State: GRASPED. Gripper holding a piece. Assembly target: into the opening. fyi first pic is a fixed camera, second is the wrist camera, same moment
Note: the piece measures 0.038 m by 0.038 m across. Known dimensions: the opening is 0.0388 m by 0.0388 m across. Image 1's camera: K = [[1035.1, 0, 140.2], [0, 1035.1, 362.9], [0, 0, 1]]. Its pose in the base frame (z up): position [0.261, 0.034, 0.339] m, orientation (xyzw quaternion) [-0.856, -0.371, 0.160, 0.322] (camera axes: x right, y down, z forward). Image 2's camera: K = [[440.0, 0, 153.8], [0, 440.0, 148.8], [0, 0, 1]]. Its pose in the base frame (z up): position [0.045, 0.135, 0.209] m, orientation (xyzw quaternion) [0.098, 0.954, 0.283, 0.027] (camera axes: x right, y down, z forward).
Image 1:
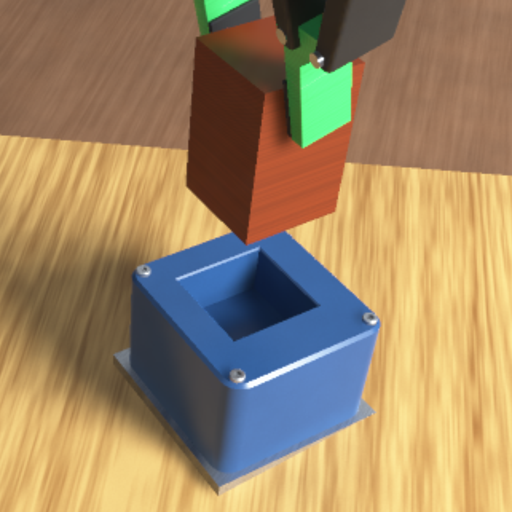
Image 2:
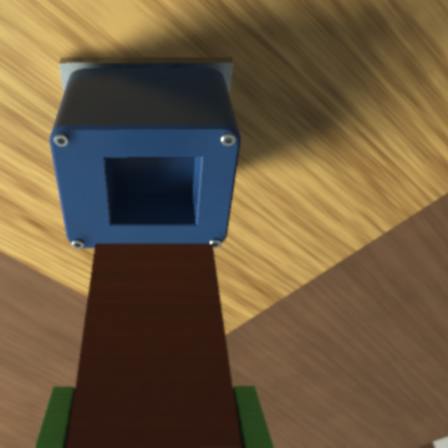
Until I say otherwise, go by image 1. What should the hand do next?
It's lined up and straight, so slide it straight in.
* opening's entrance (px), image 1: (247, 291)
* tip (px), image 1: (259, 198)
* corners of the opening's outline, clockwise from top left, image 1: (177, 279), (259, 248), (318, 305), (234, 340)
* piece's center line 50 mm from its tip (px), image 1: (276, 72)
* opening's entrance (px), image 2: (153, 193)
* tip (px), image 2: (154, 279)
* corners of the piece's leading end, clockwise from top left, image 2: (95, 243), (212, 243), (204, 311), (103, 311)
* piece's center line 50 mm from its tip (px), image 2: (154, 441)
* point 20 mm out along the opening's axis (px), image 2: (153, 228)
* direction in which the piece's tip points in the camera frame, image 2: [0.00, -0.60, 0.80]
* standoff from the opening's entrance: 44 mm
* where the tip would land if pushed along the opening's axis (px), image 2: (153, 193)
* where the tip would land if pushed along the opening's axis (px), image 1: (247, 291)
